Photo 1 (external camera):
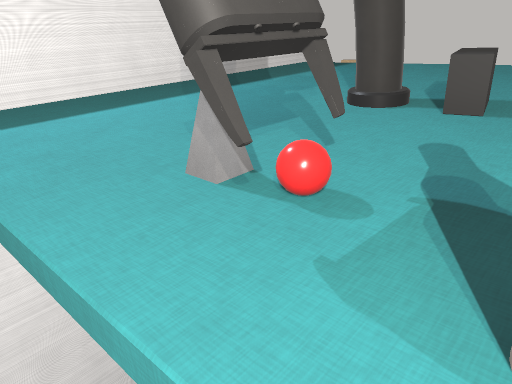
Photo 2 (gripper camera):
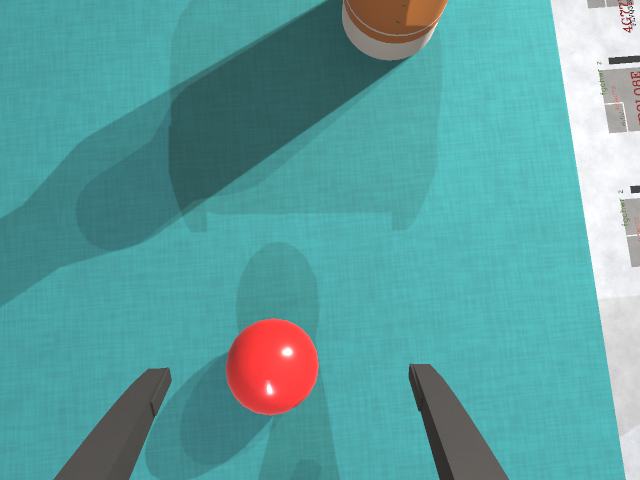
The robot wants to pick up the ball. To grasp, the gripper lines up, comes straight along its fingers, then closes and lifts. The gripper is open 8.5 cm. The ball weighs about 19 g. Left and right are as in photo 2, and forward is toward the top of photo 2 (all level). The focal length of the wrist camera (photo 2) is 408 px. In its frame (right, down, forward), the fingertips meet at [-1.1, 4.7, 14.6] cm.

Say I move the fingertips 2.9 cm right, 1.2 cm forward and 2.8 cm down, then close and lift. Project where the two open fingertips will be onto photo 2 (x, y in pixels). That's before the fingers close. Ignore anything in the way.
[264, 330] and [461, 327]

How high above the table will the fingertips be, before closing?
2.2 cm

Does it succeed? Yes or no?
No

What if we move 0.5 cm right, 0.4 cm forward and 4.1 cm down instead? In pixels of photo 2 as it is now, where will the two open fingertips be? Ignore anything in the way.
[213, 345] and [399, 342]

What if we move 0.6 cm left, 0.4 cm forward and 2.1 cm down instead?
[175, 352] and [383, 348]

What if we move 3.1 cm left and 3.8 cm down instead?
[131, 355] and [321, 352]

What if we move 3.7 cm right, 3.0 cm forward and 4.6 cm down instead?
[285, 288] and [463, 286]

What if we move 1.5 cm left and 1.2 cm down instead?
[144, 366] and [363, 363]
